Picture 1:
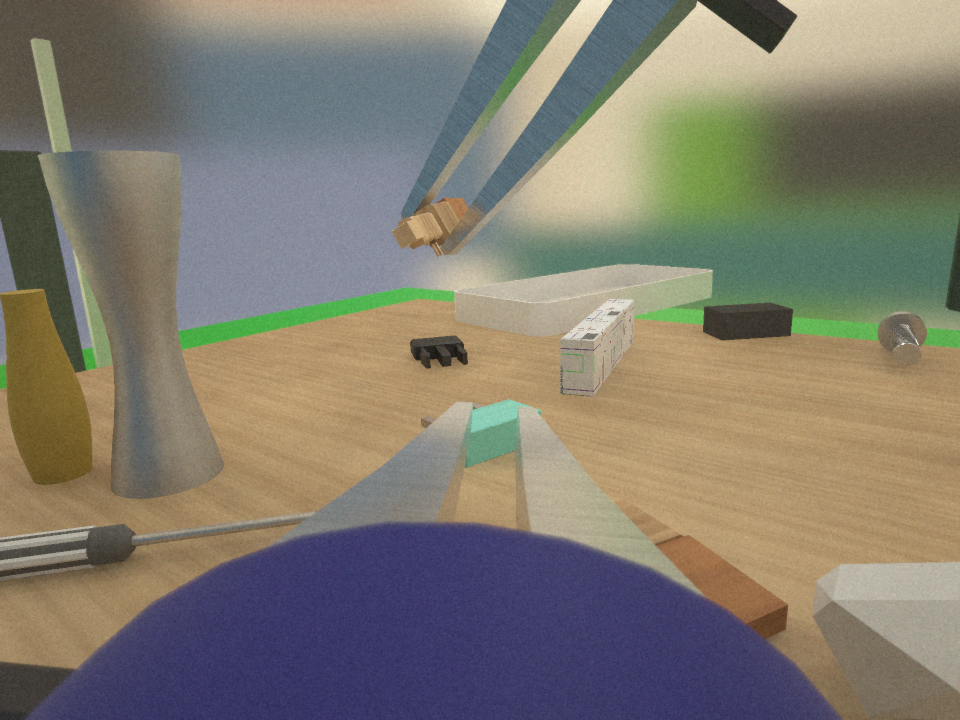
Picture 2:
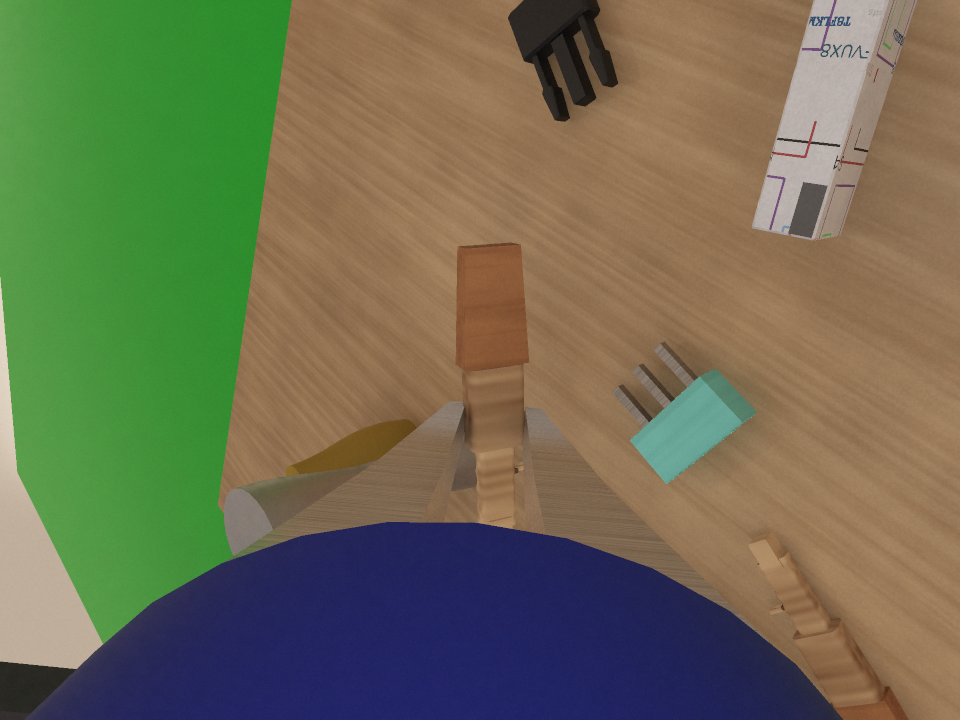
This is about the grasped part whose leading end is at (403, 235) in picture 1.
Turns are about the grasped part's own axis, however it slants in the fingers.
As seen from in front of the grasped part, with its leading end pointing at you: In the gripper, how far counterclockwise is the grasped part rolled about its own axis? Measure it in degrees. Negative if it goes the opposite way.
-24
